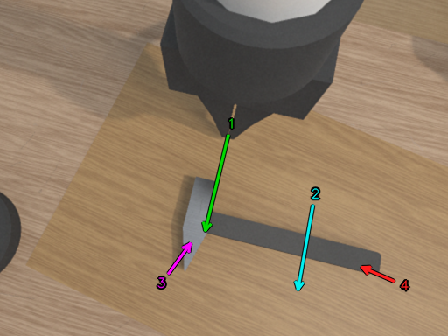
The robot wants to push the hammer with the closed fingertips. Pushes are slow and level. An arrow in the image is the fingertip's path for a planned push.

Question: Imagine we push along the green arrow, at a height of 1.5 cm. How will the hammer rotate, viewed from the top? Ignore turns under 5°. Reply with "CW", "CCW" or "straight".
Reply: straight
